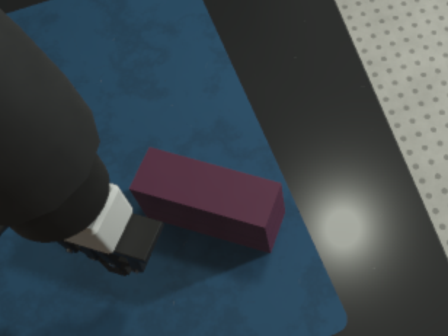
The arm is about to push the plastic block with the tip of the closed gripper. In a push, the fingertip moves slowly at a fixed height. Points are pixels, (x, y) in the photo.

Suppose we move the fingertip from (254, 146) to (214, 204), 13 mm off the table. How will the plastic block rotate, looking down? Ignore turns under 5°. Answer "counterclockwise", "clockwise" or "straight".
straight
